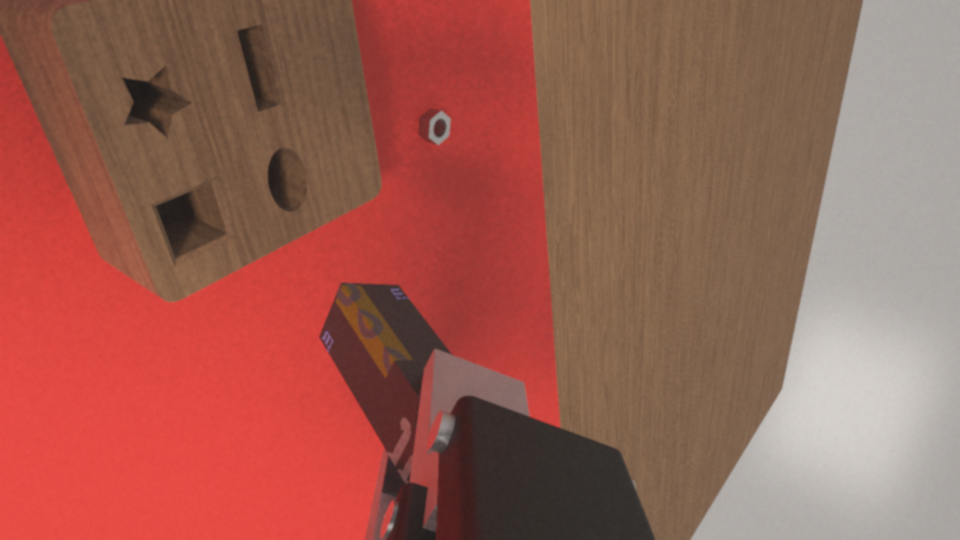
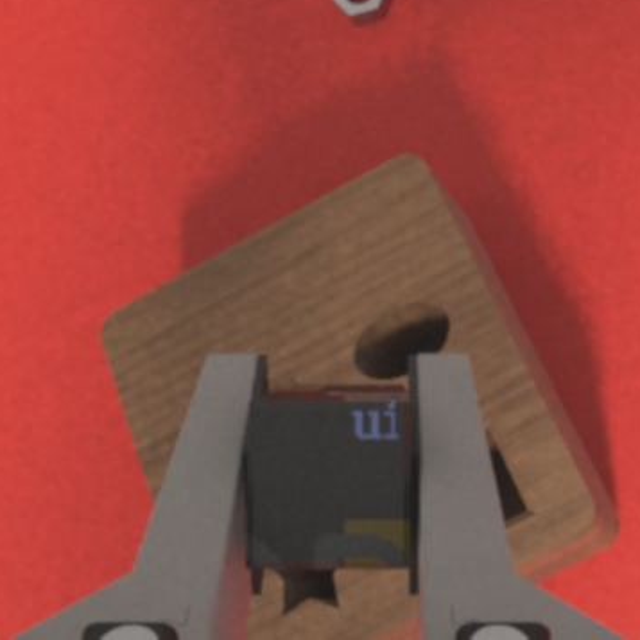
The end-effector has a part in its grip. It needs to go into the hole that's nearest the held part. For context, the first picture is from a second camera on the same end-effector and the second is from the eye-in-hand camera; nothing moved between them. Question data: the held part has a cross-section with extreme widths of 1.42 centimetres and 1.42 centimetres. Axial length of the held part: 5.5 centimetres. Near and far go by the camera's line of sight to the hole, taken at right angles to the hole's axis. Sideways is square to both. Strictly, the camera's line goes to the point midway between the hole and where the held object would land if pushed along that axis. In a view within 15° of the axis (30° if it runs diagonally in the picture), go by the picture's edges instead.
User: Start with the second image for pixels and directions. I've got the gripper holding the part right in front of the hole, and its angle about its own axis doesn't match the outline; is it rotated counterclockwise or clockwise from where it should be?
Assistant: It's rotated 26° clockwise from where it should be.
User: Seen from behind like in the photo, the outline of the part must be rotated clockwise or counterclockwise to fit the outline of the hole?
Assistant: counterclockwise
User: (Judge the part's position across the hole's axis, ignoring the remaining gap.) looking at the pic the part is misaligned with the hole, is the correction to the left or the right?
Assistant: to the left
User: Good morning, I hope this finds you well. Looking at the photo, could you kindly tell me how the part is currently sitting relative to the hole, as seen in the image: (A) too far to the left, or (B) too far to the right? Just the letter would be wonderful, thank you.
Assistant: B
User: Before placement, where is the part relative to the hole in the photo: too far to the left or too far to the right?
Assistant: It's too far to the right.
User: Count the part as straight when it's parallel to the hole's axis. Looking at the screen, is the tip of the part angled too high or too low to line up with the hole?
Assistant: Too high
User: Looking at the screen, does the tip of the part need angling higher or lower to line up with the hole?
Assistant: Lower
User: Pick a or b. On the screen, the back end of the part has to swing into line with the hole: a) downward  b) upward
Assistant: b
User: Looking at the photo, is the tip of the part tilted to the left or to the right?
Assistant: To the left.
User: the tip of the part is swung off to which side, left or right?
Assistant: left
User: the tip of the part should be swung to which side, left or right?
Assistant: right
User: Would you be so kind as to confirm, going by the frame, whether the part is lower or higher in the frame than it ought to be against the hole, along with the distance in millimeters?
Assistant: Lower, 0.8 mm
